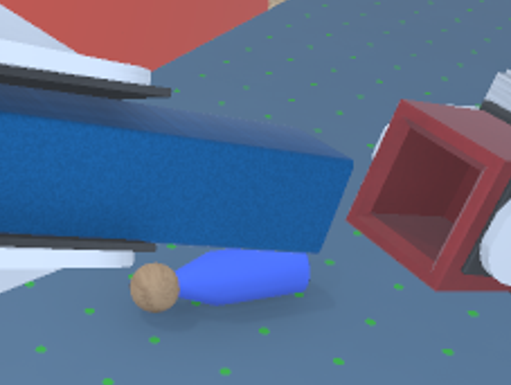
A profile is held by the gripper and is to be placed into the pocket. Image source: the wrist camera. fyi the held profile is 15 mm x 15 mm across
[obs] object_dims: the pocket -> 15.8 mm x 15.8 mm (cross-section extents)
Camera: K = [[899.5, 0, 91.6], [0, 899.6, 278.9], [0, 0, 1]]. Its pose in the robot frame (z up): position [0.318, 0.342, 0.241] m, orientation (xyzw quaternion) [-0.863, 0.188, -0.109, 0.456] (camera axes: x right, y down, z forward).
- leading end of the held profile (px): (305, 189)
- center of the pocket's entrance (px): (416, 193)
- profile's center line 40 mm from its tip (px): (67, 163)
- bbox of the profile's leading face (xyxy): [261, 125, 356, 257]
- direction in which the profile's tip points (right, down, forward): [0.88, 0.04, 0.48]
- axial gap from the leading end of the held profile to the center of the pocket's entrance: 21 mm
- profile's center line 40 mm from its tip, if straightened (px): (70, 174)
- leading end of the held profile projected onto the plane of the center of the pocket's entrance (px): (404, 196)
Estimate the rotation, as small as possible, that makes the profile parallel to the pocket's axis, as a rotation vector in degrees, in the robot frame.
[1, -1, 2]
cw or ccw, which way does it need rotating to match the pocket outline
cw
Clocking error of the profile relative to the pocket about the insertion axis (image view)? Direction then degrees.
CCW 5 deg
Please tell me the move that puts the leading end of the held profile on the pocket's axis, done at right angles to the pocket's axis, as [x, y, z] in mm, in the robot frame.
[0.4, -1.7, 1.4]
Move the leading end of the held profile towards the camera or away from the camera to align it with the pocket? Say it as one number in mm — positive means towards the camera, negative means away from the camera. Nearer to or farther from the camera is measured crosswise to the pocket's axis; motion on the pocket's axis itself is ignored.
+2
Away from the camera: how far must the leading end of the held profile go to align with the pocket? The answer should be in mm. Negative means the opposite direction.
-2
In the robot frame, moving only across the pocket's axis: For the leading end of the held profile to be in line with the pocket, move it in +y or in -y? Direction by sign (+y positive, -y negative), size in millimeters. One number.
-2
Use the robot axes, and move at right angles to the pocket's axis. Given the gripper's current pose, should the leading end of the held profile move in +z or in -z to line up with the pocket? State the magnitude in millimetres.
+z, 1 mm
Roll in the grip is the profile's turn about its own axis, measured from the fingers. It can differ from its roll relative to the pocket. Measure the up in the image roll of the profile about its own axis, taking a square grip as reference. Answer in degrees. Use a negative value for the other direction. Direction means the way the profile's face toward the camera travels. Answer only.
-19
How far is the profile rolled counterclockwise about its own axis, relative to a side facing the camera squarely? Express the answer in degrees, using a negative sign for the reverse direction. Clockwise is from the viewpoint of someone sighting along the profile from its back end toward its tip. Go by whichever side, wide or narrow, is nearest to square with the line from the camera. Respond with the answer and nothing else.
-19
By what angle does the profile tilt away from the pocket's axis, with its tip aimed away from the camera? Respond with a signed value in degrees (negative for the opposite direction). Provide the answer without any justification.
-1
